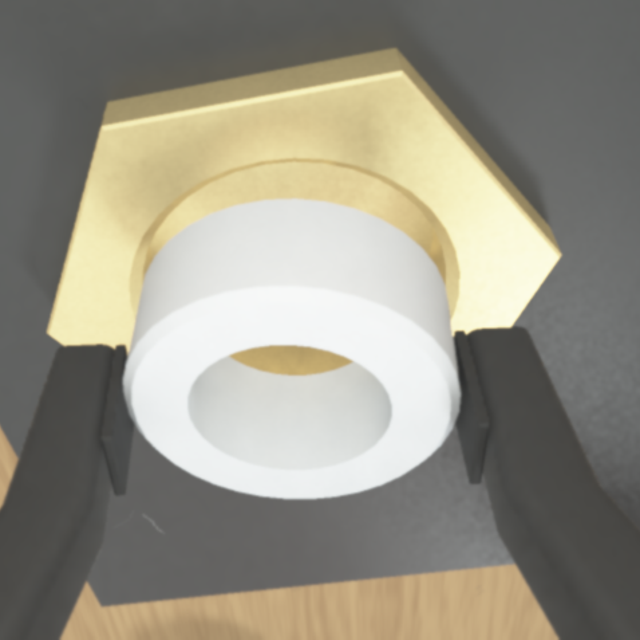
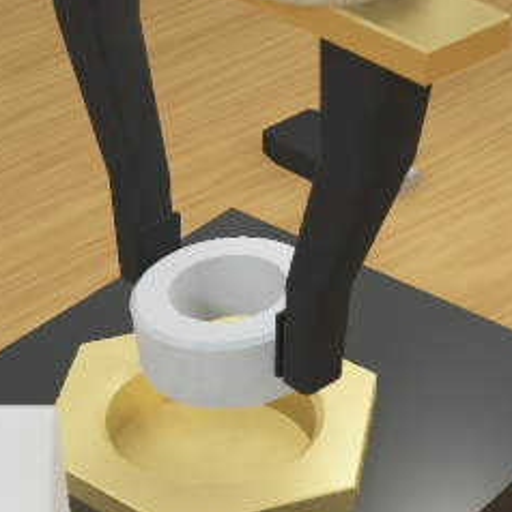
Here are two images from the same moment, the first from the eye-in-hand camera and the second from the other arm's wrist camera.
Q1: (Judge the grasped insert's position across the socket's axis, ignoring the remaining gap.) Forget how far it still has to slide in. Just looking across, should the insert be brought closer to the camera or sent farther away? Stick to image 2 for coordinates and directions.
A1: closer
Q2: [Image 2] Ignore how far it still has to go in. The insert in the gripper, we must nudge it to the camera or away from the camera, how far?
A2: To the camera, 5.0 mm.
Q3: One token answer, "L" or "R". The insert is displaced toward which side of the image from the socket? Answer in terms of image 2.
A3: R
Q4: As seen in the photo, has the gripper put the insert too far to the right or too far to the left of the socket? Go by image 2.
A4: It has put it too far to the right.
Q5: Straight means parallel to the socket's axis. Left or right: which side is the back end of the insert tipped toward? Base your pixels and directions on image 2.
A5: Left
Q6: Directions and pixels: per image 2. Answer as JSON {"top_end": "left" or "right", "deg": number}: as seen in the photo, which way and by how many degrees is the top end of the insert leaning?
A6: {"top_end": "left", "deg": 6}
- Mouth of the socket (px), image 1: (293, 297)
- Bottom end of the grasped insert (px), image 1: (292, 316)
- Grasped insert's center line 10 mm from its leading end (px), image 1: (290, 378)
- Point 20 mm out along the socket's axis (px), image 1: (299, 404)
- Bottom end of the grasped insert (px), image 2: (235, 349)
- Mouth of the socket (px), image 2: (210, 410)
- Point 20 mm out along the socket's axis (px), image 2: (209, 329)
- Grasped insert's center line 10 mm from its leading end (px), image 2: (230, 308)
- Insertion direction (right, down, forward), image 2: [0.00, 0.74, 0.67]
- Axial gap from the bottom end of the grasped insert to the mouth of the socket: 11.7 mm
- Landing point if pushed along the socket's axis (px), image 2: (235, 395)
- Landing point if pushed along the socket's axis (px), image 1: (289, 258)
